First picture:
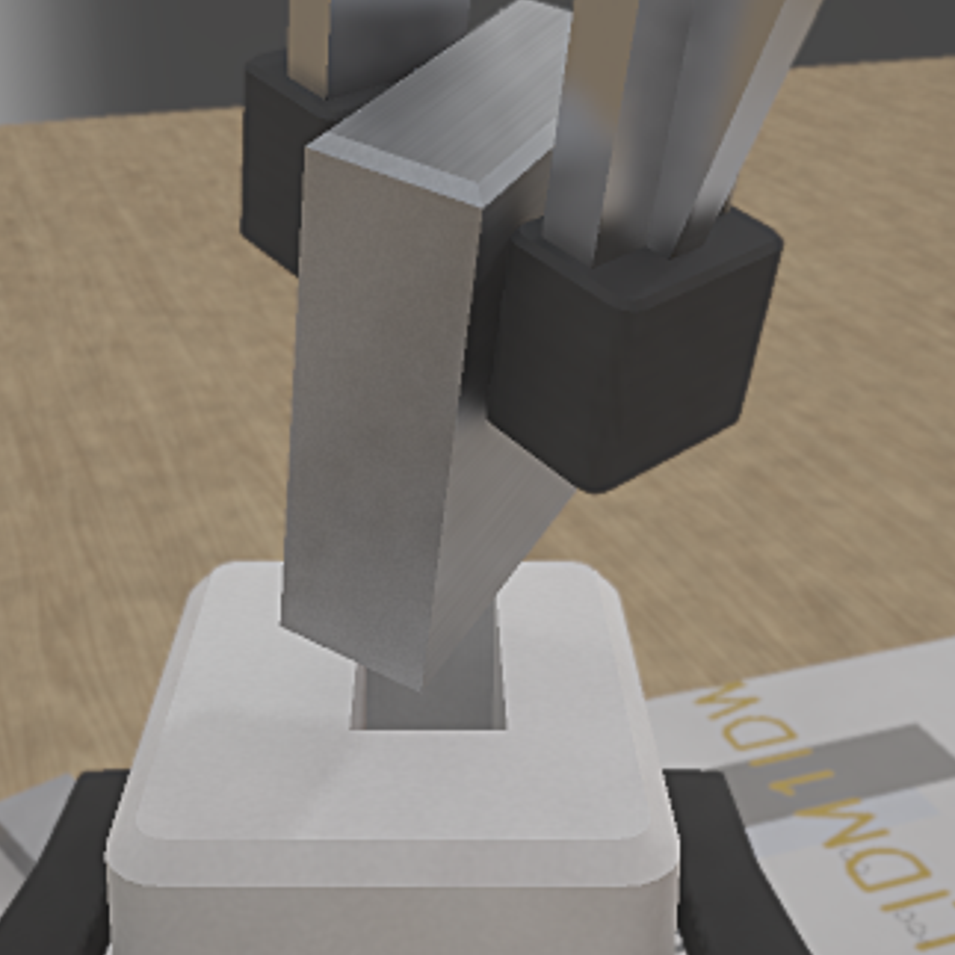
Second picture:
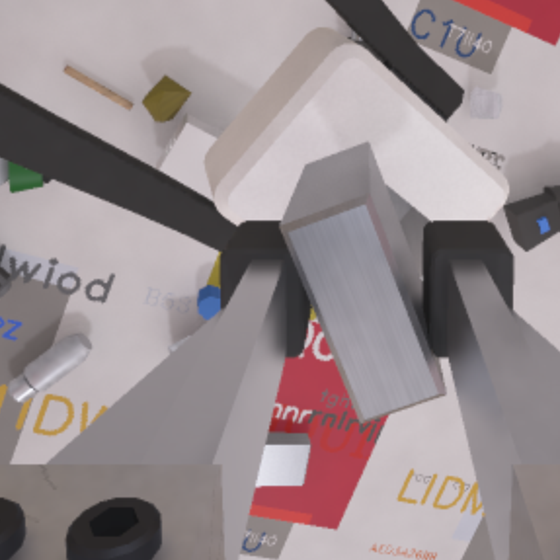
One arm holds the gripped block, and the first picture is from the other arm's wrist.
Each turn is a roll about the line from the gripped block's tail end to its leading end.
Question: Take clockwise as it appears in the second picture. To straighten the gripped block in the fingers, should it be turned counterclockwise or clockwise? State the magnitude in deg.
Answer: 21° clockwise
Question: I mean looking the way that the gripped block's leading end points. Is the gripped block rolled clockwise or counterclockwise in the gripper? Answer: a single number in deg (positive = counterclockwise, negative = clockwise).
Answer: 21
